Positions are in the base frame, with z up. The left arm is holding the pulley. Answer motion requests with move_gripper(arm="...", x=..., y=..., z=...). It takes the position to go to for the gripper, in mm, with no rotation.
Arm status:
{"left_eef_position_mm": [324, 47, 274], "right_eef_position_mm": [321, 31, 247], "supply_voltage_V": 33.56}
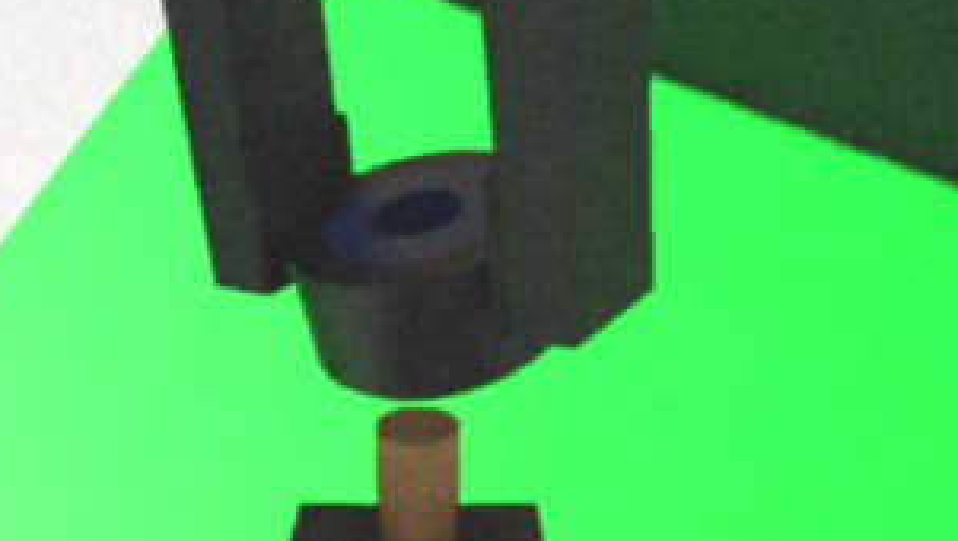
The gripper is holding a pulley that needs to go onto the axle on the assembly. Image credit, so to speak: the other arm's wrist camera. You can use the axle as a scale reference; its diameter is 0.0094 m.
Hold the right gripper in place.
move_gripper(arm="right", x=321, y=31, z=247)
